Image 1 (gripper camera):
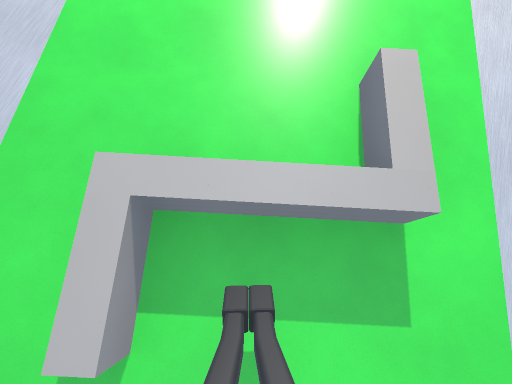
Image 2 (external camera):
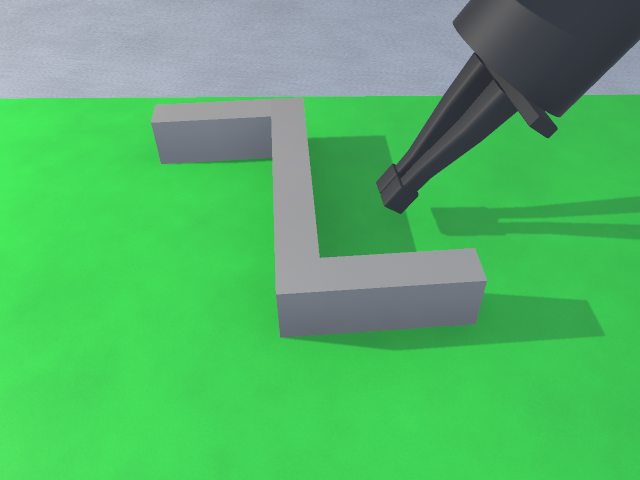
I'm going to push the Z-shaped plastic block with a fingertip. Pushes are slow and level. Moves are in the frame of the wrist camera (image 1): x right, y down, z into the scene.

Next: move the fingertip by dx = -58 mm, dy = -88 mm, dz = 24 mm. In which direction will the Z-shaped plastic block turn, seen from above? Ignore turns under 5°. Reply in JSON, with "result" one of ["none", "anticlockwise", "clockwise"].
{"result": "clockwise"}

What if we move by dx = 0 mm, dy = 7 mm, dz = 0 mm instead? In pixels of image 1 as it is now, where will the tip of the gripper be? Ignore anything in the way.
(248, 311)

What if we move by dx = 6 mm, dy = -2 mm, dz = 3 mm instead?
(261, 289)

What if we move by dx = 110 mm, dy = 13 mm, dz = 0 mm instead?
(488, 325)

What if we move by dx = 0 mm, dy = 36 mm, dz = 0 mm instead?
(248, 373)
